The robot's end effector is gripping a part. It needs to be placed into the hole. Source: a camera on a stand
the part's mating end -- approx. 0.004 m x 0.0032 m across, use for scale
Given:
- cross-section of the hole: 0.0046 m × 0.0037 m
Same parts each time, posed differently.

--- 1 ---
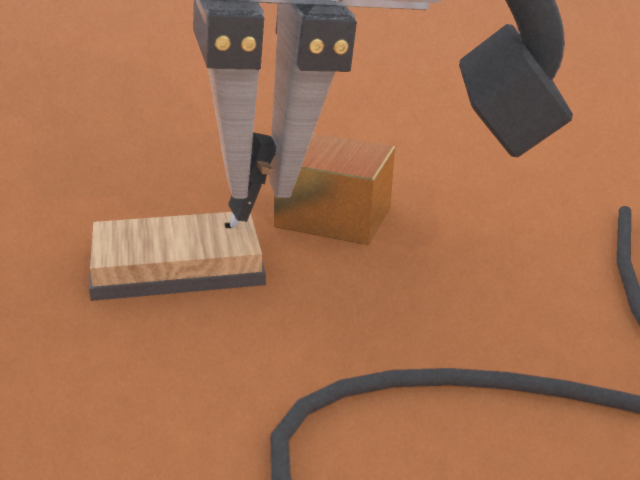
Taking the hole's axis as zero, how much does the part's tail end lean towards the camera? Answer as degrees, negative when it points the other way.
-0.6
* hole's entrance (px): (228, 225)
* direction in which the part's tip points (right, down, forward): [-0.37, 0.83, 0.42]

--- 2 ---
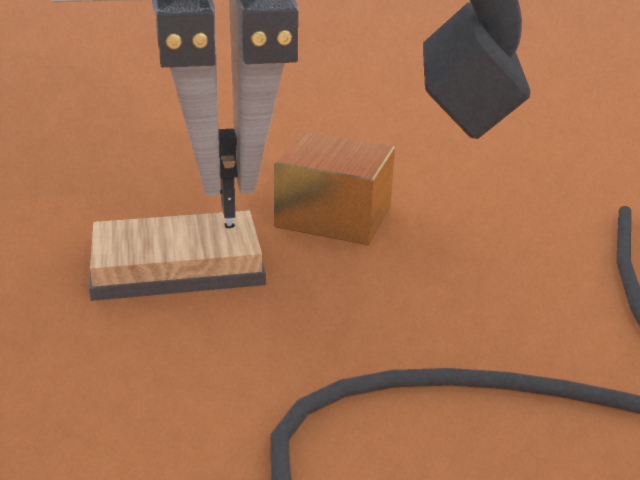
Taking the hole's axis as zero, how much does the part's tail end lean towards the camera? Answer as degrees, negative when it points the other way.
0.0
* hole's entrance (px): (228, 225)
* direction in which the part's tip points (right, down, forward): [-0.02, 0.87, 0.50]

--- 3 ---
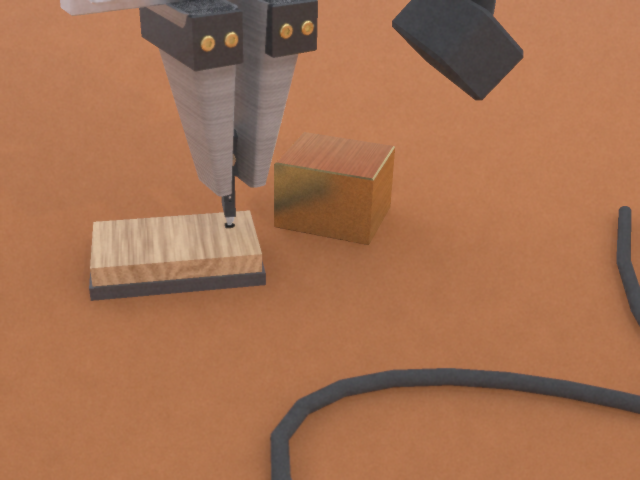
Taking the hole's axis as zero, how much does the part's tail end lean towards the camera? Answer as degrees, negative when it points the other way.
-0.5
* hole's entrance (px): (228, 225)
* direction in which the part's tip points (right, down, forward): [-0.02, 0.87, 0.49]

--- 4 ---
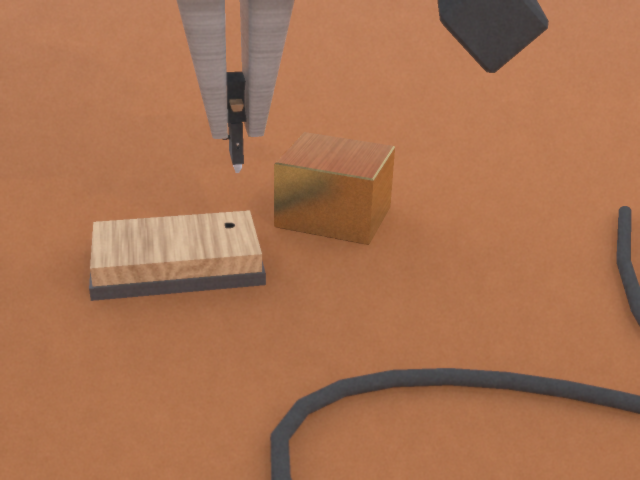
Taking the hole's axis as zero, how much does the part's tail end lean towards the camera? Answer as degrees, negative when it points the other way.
2.0
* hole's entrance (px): (228, 225)
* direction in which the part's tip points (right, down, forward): [-0.02, 0.85, 0.53]

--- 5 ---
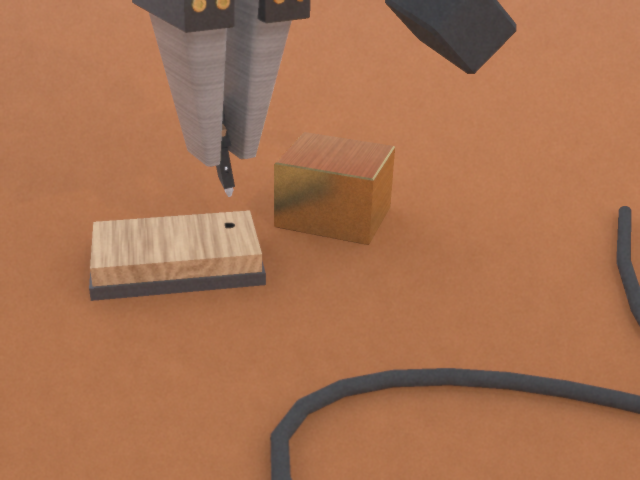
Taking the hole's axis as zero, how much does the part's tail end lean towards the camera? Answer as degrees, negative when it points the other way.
0.9
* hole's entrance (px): (228, 225)
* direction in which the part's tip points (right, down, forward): [0.11, 0.85, 0.52]

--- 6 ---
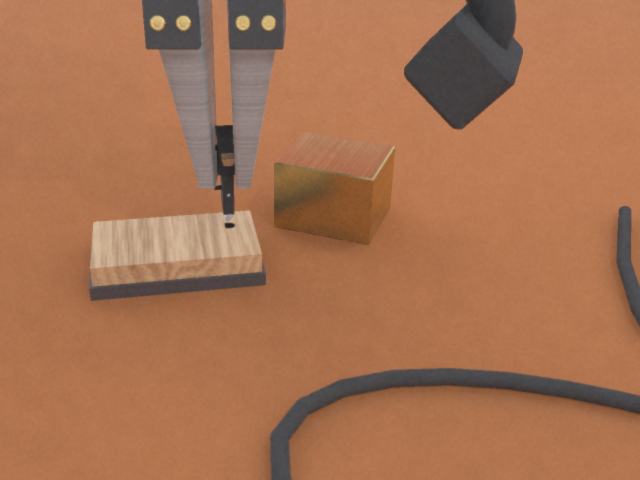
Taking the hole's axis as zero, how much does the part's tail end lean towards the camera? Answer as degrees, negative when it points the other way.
3.4
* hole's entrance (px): (228, 225)
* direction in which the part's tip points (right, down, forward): [-0.04, 0.84, 0.55]
